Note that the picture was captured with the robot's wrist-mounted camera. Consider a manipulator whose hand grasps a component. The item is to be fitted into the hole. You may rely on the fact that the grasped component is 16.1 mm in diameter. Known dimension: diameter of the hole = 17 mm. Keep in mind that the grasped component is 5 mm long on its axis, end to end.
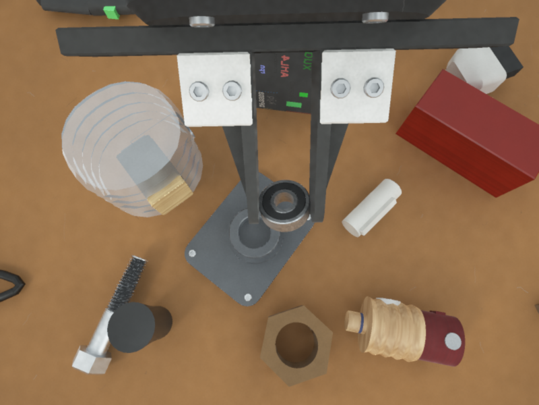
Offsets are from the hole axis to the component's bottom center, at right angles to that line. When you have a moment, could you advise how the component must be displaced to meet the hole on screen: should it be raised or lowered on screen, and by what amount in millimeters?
Raised, 7 mm

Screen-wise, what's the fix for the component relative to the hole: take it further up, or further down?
Take it further up on the screen.

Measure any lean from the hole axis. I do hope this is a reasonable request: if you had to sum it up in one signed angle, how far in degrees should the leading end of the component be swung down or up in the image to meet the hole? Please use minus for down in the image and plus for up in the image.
+15°

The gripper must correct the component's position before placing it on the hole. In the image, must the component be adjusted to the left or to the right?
To the left
